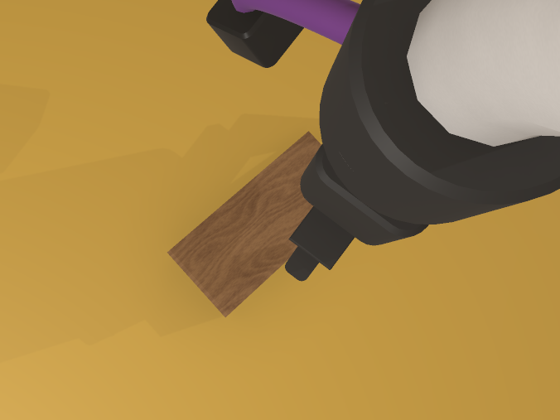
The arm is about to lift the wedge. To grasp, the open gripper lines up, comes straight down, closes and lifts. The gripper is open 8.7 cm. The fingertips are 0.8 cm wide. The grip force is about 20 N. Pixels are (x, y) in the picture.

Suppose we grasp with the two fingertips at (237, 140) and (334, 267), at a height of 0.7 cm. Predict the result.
It's held firmly, and lifts cleanly.
